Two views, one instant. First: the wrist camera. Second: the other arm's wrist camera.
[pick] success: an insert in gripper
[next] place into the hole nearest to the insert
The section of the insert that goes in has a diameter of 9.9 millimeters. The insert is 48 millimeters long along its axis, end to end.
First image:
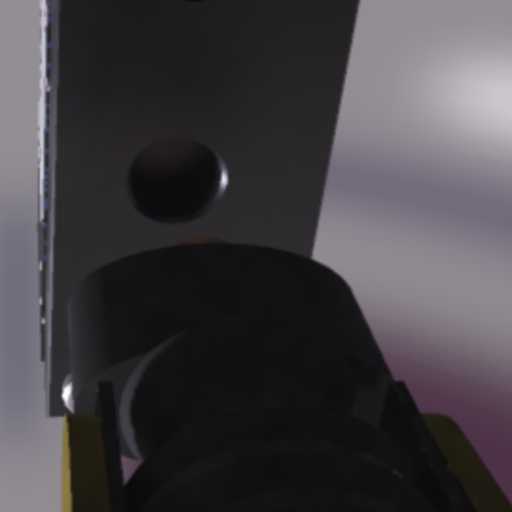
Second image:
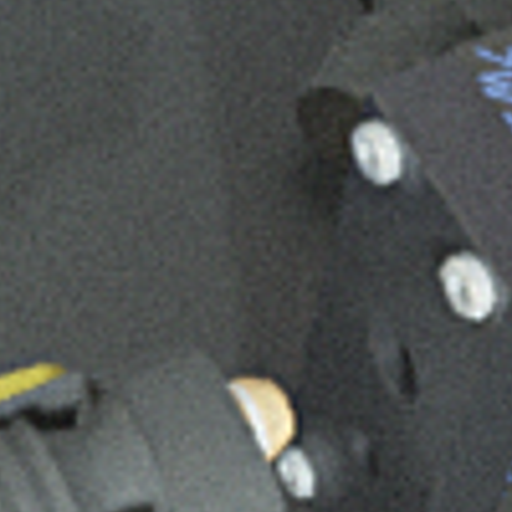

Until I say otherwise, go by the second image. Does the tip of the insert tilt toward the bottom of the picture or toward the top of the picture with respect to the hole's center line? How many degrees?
0°
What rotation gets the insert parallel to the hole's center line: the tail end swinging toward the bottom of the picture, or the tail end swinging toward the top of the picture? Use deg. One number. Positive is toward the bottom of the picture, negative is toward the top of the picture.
0
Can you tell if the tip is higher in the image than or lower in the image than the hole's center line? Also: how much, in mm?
0 mm
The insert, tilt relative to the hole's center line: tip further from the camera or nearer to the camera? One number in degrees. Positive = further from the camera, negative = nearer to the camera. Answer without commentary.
1
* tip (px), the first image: (200, 266)
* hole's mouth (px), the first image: (176, 181)
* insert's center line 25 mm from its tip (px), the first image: (252, 465)
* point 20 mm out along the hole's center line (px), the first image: (206, 290)
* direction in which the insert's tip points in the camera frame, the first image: [-0.01, -0.50, 0.86]
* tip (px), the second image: (277, 408)
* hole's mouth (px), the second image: (393, 361)
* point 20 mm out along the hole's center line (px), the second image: (249, 420)
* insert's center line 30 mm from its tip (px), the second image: (52, 503)
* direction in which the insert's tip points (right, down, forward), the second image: [0.90, -0.34, 0.27]
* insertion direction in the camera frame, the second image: [0.91, -0.34, 0.26]
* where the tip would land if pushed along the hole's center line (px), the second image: (393, 361)
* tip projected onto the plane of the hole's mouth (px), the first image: (176, 181)
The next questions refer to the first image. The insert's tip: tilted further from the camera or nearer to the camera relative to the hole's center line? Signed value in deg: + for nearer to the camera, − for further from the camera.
0
